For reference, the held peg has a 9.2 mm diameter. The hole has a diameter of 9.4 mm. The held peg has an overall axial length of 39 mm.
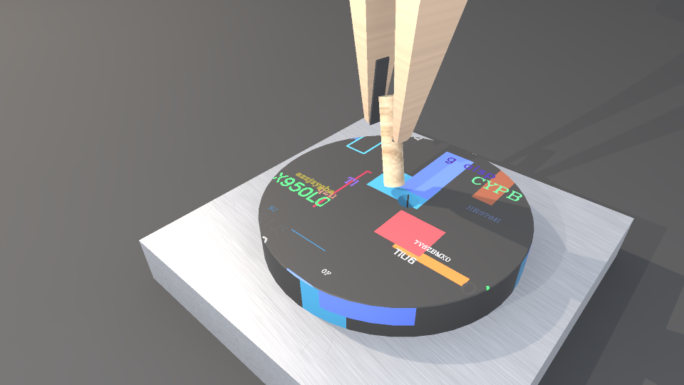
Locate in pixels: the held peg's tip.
(394, 184)

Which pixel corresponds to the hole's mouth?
(408, 200)

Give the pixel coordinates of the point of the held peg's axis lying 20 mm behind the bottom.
(391, 139)

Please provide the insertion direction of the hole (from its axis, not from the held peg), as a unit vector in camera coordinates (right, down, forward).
[0.01, 0.80, 0.60]

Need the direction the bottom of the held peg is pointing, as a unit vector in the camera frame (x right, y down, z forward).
[0.08, 0.95, 0.29]

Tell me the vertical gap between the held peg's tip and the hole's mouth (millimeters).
4.0

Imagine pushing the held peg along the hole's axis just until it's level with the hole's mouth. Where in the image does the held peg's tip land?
(393, 191)

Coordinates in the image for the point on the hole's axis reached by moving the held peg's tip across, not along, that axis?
(408, 193)

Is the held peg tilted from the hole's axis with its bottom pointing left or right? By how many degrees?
7 degrees right

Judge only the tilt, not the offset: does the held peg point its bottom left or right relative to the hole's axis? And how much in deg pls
7 degrees right

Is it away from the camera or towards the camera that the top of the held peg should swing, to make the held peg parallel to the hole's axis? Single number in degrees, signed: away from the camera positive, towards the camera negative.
-20

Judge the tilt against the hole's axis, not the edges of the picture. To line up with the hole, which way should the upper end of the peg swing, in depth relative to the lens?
Toward the lens

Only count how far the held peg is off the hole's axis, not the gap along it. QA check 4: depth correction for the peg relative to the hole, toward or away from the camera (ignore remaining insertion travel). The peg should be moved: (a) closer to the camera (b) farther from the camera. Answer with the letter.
a
